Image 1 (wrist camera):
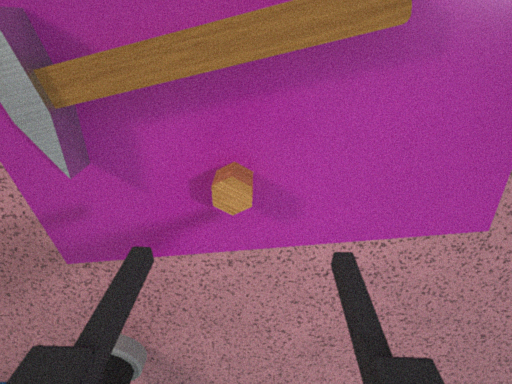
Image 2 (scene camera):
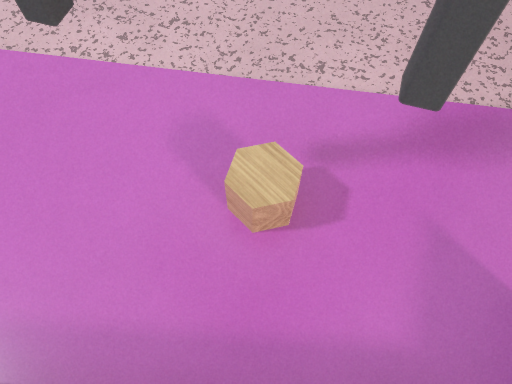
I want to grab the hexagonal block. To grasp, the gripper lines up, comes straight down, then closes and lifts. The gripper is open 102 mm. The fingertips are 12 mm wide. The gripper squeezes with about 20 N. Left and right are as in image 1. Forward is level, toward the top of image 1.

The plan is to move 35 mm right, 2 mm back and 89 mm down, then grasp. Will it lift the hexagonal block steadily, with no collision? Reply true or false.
false

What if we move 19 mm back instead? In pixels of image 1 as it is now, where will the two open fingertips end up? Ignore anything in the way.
(159, 277) and (327, 281)

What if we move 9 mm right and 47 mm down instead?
(188, 207) and (330, 210)
